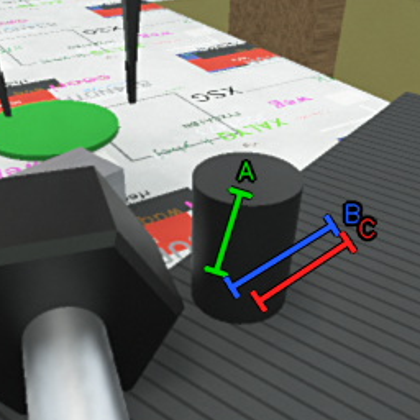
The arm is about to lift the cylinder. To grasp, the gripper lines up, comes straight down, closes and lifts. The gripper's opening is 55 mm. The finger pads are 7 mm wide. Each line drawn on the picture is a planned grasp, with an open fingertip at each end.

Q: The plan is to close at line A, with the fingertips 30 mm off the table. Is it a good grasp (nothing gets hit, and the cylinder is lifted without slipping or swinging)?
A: Yes.
